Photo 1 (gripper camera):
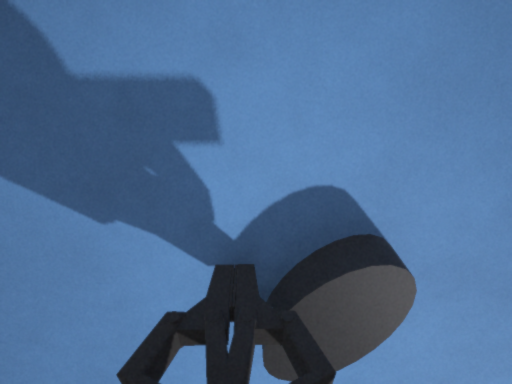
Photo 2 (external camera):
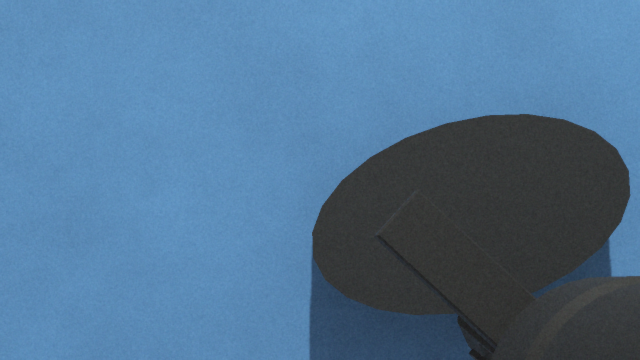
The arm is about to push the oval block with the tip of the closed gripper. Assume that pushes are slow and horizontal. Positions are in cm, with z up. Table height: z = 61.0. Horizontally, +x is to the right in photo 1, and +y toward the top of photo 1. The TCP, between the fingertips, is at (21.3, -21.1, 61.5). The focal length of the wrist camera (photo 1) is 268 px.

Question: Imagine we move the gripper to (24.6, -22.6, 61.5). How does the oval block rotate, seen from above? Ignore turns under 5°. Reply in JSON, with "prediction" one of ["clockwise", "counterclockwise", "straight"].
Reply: {"prediction": "straight"}

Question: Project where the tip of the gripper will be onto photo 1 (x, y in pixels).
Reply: (303, 294)

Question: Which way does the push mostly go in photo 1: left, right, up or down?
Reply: right

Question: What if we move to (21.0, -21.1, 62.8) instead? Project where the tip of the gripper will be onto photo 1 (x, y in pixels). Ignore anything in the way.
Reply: (228, 294)

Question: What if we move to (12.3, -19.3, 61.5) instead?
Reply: (29, 243)

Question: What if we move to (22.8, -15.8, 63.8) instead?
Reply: (274, 199)

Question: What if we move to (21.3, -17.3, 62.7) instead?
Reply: (229, 219)

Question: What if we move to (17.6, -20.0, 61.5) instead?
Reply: (153, 256)
